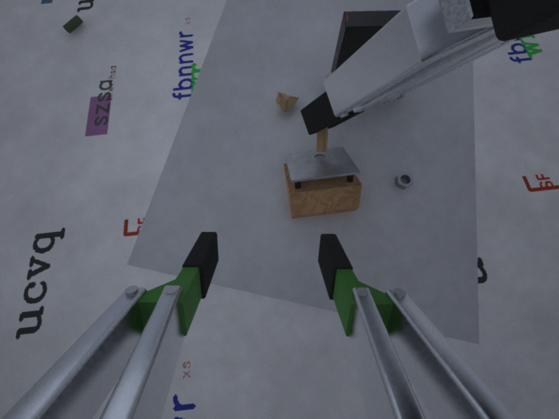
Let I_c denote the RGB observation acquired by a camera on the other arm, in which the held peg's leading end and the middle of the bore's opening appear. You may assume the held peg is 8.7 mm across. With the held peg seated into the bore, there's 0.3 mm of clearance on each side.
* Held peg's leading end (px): (321, 150)
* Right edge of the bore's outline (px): (325, 156)
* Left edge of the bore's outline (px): (314, 156)
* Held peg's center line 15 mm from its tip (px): (322, 132)
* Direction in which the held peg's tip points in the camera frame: [0.07, 0.81, 0.58]
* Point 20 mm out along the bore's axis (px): (319, 134)
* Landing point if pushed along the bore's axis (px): (321, 157)
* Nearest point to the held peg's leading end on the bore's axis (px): (319, 149)
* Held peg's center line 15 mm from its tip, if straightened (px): (321, 132)

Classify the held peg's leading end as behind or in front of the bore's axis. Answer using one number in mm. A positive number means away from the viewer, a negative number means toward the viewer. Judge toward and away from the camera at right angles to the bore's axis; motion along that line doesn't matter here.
-2.3

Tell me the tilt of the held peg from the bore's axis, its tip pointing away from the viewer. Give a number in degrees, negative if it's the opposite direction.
-2
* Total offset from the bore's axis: 2.8 mm
